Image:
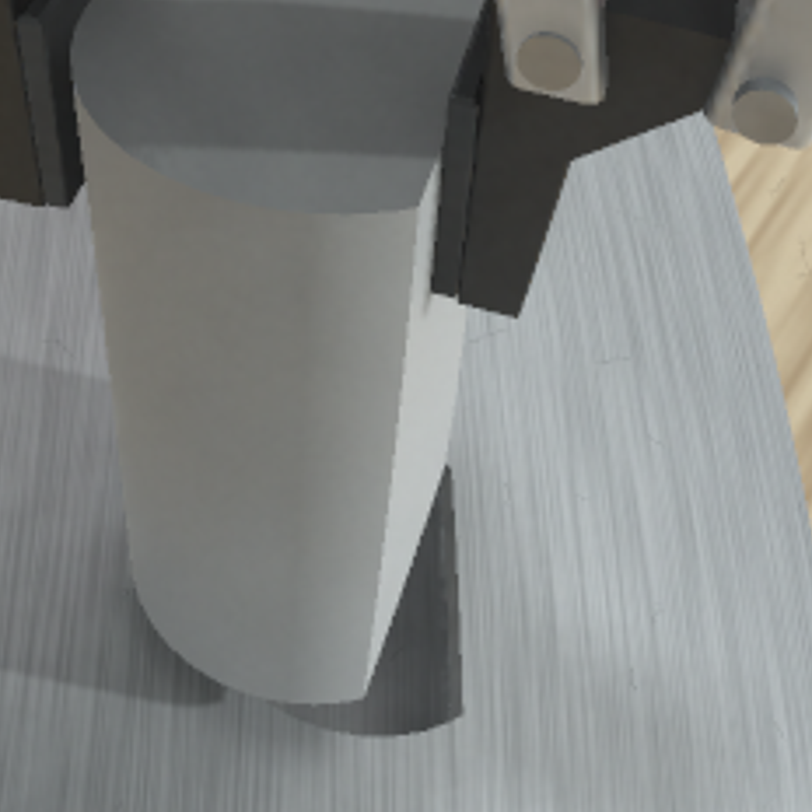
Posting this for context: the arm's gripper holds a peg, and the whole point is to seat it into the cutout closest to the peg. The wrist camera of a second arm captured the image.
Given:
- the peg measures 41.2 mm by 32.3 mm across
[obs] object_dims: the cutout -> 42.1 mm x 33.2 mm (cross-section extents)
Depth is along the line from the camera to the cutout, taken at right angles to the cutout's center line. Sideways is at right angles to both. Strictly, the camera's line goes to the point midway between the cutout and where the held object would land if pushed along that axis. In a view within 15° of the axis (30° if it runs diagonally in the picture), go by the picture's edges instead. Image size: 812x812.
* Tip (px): [309, 546]
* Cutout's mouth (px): [359, 574]
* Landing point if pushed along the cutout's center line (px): [300, 569]
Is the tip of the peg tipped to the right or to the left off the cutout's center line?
Right
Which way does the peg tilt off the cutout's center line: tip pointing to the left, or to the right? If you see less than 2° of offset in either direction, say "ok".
Right
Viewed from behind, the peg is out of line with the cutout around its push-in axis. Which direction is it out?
Clockwise
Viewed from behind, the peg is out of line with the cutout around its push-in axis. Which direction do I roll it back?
Counterclockwise
